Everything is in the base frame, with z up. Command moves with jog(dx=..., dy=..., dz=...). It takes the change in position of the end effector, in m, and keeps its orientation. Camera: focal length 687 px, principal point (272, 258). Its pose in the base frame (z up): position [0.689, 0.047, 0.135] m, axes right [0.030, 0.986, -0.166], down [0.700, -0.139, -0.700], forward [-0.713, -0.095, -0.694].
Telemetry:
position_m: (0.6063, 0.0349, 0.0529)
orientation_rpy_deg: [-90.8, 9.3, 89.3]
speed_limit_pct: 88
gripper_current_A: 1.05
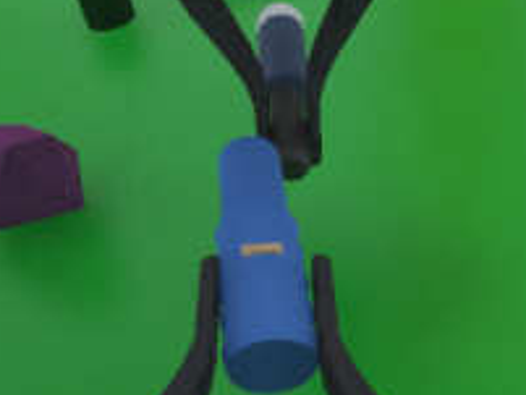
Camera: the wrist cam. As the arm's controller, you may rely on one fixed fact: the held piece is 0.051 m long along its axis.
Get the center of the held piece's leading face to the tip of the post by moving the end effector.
jog(dx=-0.0040, dy=0.0080, dz=-0.0071)
